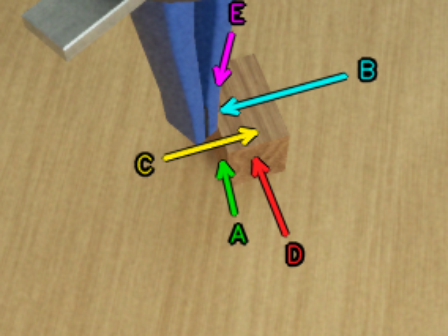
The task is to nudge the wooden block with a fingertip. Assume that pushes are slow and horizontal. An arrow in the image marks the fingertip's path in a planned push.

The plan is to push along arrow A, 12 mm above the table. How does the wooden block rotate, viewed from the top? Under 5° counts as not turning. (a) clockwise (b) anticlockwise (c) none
a
